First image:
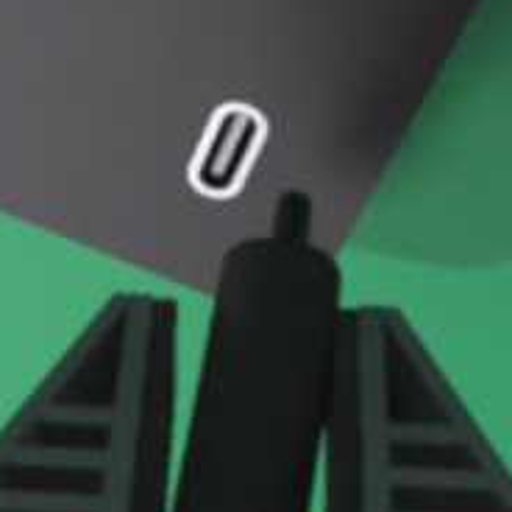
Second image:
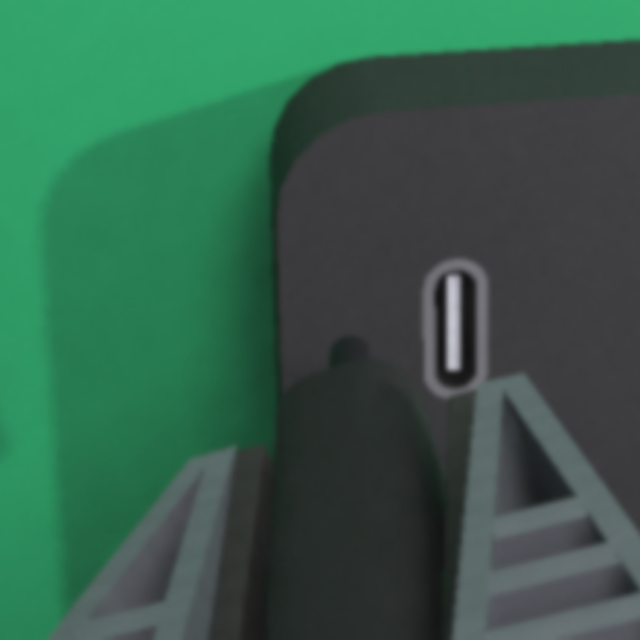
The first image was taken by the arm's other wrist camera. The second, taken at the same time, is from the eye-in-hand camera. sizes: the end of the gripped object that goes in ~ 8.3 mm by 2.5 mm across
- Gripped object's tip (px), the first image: (293, 229)
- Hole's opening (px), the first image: (227, 151)
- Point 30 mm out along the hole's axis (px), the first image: (123, 456)
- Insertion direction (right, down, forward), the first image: [0.26, -0.71, 0.66]
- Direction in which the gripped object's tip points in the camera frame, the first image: [0.19, -0.74, 0.65]
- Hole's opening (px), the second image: (455, 329)
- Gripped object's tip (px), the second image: (365, 391)
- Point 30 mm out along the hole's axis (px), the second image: (534, 624)
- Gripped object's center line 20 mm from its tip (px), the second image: (370, 596)
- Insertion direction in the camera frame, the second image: [-0.20, -0.28, 0.94]
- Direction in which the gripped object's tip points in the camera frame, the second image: [-0.12, -0.29, 0.95]
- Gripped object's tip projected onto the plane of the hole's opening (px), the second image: (356, 345)
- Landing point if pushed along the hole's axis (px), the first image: (308, 178)
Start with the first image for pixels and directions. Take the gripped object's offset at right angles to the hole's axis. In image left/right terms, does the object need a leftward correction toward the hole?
Yes
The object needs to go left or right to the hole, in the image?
Left
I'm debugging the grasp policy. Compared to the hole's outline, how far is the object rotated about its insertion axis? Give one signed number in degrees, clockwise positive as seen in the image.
-17°
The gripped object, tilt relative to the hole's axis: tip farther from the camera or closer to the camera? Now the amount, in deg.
0°
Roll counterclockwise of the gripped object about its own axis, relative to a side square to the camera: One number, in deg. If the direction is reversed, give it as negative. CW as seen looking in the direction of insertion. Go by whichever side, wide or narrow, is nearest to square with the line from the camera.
5
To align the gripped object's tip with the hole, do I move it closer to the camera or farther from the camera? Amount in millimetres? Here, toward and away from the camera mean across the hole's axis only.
Closer, 0.1 mm
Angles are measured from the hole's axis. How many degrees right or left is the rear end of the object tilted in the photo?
5° right.
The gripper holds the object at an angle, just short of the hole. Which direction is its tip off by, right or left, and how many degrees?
Left, 5 degrees
